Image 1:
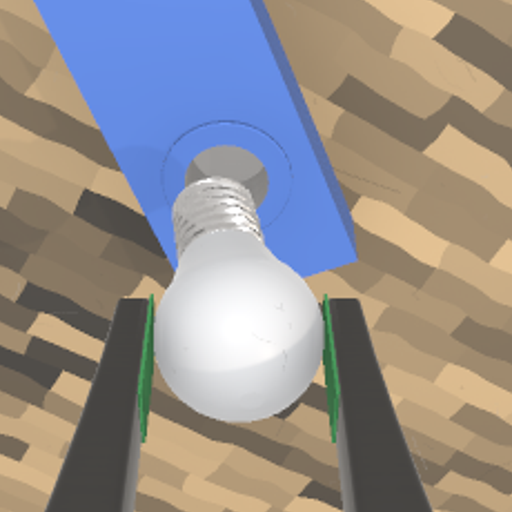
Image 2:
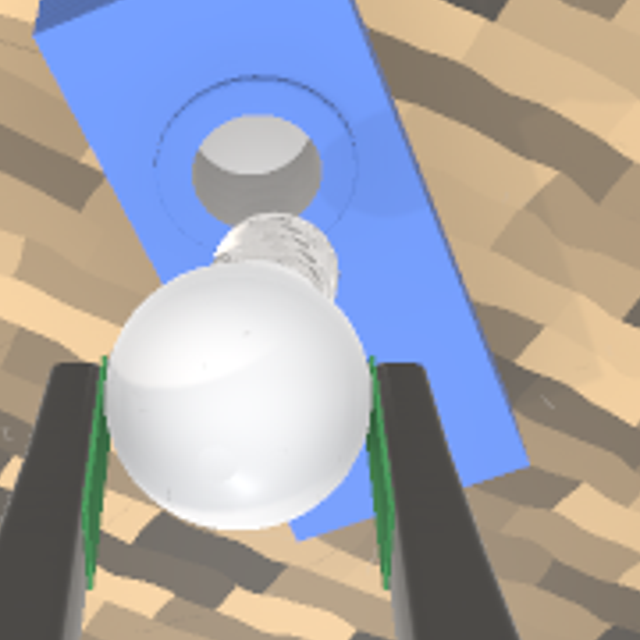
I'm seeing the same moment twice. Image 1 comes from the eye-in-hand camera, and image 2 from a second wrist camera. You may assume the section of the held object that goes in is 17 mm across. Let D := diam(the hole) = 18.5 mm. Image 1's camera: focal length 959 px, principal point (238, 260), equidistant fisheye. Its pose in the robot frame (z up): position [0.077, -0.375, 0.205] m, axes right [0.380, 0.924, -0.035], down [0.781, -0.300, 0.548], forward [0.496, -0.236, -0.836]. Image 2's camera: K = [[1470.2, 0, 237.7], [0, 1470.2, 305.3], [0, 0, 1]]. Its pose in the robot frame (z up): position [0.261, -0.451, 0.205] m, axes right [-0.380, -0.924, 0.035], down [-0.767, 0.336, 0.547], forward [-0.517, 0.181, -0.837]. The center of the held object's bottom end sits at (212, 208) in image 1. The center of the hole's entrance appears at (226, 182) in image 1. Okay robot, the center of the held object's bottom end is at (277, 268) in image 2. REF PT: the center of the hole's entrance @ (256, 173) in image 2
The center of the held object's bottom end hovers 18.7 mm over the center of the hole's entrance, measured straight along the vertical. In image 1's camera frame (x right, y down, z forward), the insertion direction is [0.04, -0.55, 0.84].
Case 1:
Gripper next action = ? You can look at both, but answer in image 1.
Swing the held object's rear end 11° left and 7° towards the camera, pivoting on its leading end. Move the held object 2 mm right and 4 mm away from the camera. Then slide it straight in.
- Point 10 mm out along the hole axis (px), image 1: (224, 205)
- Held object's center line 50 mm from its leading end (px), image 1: (251, 399)
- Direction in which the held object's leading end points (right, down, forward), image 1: [-0.15, -0.66, 0.74]
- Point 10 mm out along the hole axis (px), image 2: (260, 208)
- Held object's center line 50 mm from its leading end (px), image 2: (217, 462)
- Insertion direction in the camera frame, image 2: [-0.04, -0.55, 0.84]
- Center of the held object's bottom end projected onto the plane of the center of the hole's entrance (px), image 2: (270, 199)
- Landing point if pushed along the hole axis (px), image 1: (217, 165)

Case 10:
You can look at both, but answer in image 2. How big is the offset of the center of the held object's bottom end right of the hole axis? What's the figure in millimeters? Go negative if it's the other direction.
+1

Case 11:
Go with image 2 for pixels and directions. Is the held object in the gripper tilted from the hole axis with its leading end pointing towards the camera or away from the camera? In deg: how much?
Away, 9°

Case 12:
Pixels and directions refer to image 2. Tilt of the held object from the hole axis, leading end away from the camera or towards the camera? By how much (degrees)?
Away, 9°
